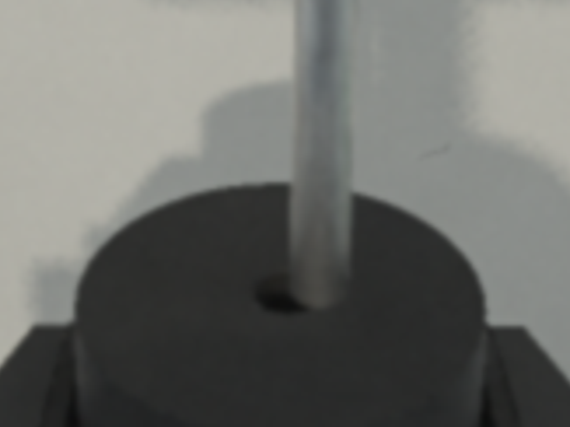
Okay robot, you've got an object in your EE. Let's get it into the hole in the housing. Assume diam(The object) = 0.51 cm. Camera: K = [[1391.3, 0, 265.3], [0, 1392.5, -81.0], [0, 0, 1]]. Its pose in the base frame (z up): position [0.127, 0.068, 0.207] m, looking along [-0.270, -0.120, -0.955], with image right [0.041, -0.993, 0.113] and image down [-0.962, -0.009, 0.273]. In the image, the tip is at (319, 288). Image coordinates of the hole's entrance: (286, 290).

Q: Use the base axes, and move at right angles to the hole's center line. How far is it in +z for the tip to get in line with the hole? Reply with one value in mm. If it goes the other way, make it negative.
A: 0

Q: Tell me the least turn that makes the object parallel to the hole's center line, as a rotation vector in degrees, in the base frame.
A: [0, 4, -1]

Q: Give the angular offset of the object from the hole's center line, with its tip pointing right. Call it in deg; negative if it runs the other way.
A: 0

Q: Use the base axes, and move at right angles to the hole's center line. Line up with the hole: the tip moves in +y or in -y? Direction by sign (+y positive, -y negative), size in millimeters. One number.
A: 3

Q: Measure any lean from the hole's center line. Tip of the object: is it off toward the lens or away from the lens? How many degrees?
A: Away from the lens, 4°

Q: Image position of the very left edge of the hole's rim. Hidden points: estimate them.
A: (252, 289)

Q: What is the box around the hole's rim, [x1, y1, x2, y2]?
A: [252, 269, 320, 311]

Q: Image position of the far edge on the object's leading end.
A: (319, 269)

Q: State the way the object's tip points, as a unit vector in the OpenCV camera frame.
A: [0.00, 0.91, 0.42]

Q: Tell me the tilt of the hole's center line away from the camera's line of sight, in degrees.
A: 54°

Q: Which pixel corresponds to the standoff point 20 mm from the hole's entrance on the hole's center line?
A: (288, 86)

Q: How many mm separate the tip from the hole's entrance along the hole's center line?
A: 0 mm

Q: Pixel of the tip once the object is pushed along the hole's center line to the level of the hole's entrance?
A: (319, 290)
